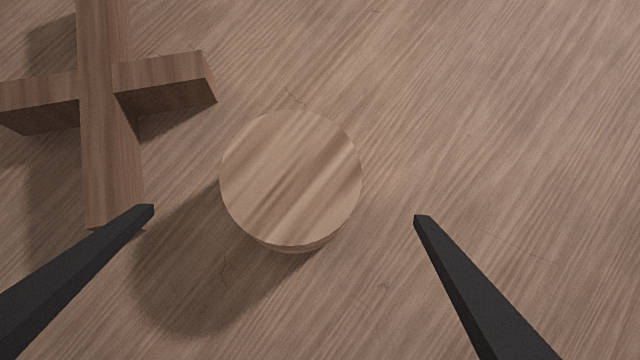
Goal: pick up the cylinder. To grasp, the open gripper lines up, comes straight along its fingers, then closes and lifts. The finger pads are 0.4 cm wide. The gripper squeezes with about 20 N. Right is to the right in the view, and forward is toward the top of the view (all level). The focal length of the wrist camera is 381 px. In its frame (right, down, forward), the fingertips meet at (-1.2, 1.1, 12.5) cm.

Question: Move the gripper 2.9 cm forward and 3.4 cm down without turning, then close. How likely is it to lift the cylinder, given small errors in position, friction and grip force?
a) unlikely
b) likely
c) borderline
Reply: c

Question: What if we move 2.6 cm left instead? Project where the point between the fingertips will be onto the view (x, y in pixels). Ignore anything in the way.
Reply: (204, 213)

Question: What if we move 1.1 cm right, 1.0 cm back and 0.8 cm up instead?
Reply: (318, 241)

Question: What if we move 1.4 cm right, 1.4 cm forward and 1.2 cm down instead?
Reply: (324, 181)

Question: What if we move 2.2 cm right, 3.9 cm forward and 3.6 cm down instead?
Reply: (341, 142)

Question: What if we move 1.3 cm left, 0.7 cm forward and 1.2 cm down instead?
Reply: (251, 200)

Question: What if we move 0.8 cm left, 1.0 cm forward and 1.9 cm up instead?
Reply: (251, 165)

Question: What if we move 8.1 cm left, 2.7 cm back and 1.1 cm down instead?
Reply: (39, 299)
